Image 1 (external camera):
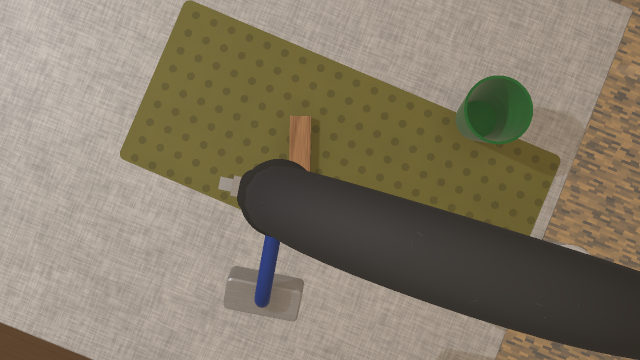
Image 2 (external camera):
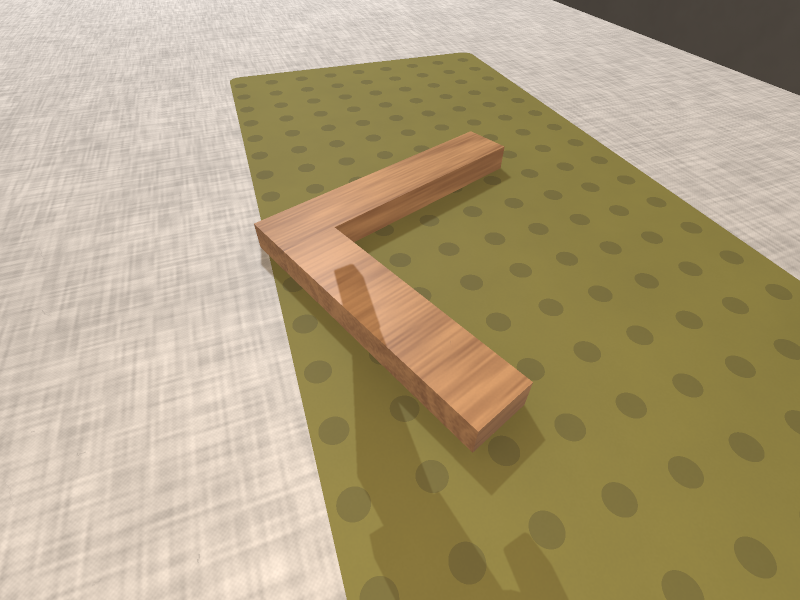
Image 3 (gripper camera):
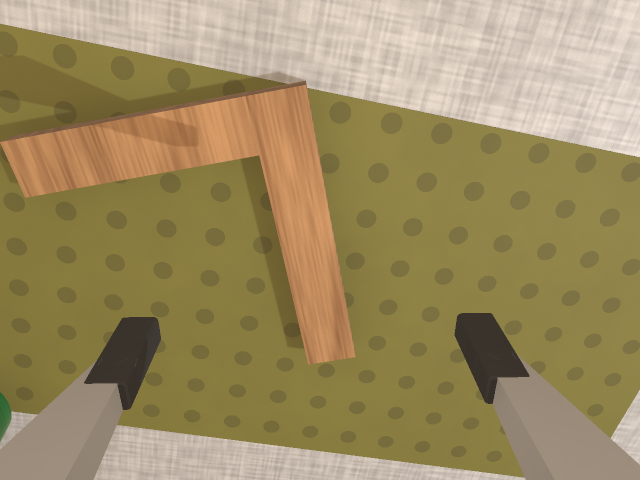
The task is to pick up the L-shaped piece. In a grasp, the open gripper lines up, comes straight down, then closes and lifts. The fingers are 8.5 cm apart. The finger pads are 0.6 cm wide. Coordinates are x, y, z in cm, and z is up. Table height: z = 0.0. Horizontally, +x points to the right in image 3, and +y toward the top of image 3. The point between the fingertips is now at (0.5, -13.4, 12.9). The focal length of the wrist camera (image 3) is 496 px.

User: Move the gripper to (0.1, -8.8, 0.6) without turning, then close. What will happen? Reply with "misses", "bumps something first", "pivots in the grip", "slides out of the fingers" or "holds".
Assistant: bumps something first

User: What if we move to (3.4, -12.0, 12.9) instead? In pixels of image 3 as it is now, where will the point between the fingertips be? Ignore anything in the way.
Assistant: (410, 285)

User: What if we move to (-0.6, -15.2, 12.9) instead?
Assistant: (271, 378)

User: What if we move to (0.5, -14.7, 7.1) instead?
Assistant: (308, 270)

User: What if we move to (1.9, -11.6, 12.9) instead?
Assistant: (360, 272)
